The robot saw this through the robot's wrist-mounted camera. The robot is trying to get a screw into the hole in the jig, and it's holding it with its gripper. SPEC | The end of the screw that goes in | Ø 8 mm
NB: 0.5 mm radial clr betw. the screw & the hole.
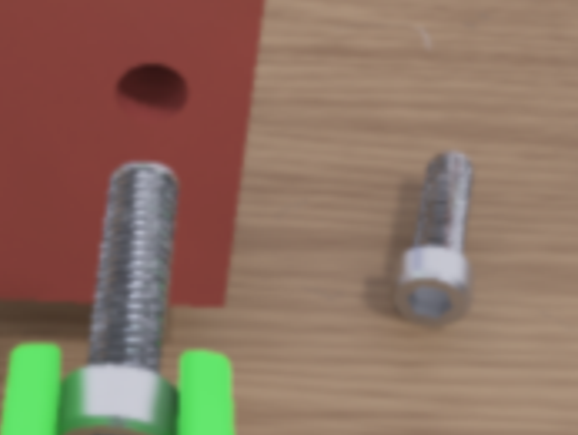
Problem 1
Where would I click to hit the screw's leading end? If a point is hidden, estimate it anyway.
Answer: (145, 181)
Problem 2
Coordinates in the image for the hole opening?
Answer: (151, 93)
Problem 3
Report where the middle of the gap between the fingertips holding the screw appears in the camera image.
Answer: (119, 375)
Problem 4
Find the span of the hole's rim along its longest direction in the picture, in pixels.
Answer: 74 px
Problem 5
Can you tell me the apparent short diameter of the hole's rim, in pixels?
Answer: 58 px
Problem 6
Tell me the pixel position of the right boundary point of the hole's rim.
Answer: (188, 93)
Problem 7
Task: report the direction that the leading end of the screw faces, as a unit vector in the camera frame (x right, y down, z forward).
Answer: [0.12, -0.84, 0.53]
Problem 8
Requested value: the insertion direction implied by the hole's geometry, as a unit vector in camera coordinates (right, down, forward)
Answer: [0.05, -0.71, 0.70]
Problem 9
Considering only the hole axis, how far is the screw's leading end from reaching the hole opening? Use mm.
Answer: 14 mm
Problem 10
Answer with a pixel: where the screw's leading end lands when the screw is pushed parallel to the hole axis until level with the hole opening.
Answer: (147, 101)
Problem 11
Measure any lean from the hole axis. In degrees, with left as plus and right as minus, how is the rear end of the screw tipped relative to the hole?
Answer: +4°
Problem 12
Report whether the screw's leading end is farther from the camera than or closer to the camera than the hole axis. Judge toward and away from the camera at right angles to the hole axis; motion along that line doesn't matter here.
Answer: farther
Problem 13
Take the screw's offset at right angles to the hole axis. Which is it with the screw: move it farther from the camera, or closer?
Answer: Move it closer to the camera, 1 mm.
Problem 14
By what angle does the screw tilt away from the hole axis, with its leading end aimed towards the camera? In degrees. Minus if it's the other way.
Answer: +12
